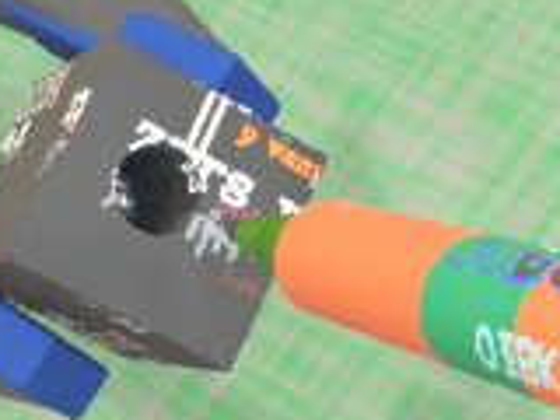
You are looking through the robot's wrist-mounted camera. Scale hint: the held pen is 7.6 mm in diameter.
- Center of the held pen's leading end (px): (226, 227)
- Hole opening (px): (159, 188)
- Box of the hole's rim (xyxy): [114, 142, 203, 235]
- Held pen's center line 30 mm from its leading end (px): (430, 288)
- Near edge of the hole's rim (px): (115, 197)
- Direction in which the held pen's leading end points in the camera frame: [-0.37, -0.25, 0.90]
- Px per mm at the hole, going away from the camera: 11.0
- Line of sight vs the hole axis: 18°
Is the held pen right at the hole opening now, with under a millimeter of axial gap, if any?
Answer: No
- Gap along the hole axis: 17.2 mm
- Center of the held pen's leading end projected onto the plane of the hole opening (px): (158, 237)
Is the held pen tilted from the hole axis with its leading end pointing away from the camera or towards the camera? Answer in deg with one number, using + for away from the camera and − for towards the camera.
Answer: -1
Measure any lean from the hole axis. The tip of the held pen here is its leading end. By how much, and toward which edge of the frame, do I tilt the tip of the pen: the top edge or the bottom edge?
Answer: 10° toward the bottom edge
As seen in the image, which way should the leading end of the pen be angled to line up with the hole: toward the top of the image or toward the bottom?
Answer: bottom
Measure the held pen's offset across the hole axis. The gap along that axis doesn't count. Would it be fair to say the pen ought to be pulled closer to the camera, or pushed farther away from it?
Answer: pushed
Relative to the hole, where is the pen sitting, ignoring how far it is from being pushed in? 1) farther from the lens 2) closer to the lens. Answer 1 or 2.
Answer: 2
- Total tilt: 10°
